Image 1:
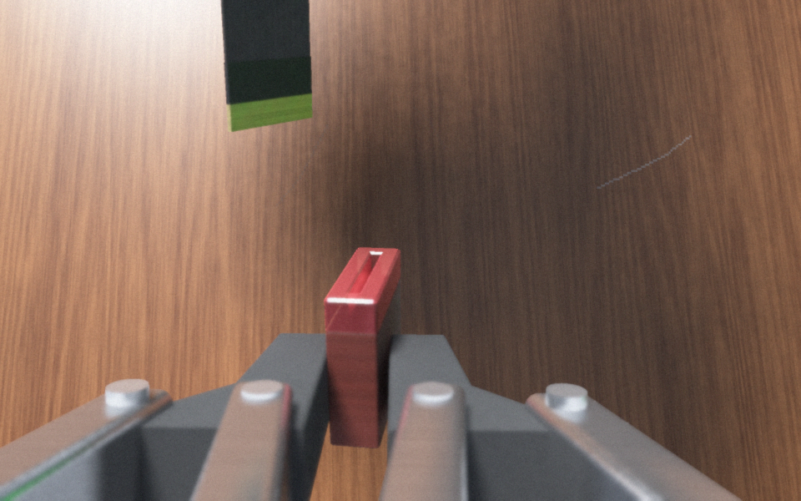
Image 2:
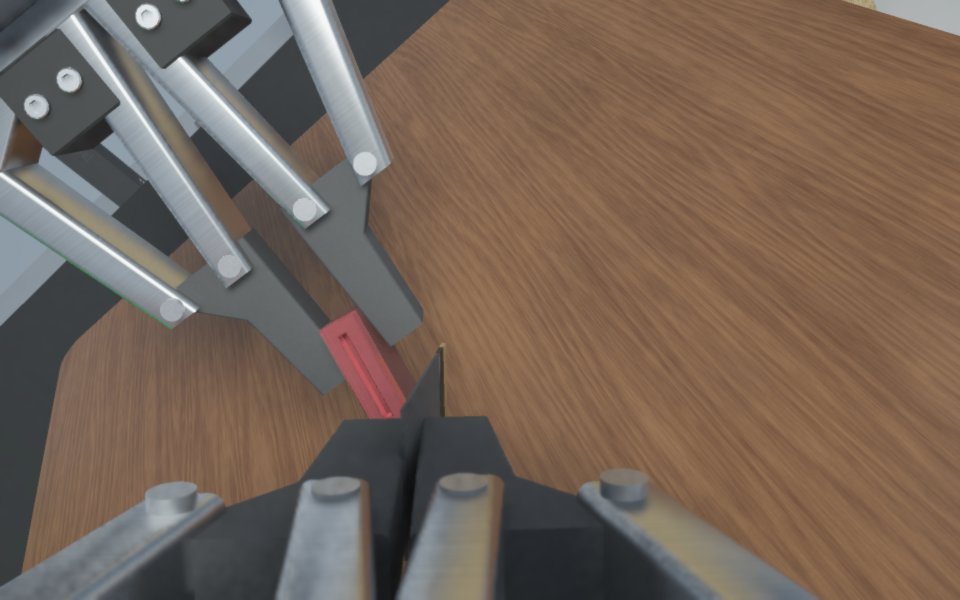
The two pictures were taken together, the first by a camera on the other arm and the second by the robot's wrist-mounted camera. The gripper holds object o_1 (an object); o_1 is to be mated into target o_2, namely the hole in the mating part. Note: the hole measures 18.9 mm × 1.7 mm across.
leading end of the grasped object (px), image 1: (272, 124)
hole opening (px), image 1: (366, 270)
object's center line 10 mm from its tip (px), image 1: (270, 59)
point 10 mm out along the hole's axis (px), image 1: (364, 209)
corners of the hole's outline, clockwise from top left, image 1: (371, 252), (381, 252), (359, 292), (348, 292)
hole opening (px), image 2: (365, 376)
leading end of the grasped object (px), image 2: (444, 394)
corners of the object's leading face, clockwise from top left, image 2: (441, 343), (445, 343), (447, 444), (443, 444)
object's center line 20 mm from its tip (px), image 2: (431, 424)
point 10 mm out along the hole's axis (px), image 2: (357, 388)
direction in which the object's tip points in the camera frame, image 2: [0.06, -0.11, 0.99]
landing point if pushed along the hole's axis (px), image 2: (450, 367)
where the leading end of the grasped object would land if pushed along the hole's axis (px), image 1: (280, 254)

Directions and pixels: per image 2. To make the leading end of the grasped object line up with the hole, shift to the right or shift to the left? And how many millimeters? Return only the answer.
17.0 mm left

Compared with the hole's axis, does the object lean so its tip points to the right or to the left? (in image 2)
right

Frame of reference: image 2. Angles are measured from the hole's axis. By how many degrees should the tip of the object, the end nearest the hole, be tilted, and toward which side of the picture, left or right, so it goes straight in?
3° to the left

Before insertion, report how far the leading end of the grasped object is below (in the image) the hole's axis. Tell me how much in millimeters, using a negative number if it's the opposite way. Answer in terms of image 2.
-1.8

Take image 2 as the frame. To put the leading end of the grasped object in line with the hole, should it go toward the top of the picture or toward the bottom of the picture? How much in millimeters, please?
1.8 mm down

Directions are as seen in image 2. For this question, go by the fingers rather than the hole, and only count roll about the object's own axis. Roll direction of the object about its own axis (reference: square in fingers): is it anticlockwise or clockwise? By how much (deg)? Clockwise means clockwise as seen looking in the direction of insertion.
0 deg

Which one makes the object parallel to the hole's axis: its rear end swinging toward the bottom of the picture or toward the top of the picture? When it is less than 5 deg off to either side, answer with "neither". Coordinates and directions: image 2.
neither

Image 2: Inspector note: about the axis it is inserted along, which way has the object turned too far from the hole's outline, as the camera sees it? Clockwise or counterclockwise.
clockwise

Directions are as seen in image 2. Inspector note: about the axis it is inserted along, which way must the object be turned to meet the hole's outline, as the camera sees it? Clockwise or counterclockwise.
counterclockwise

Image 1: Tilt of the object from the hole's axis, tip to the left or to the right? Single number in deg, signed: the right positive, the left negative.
-1

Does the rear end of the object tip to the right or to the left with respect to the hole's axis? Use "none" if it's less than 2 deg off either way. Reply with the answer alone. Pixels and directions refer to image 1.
none

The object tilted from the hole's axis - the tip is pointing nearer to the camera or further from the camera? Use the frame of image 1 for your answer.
further

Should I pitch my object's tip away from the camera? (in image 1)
No.

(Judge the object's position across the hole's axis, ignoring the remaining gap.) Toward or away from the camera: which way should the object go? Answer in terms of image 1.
Toward the camera
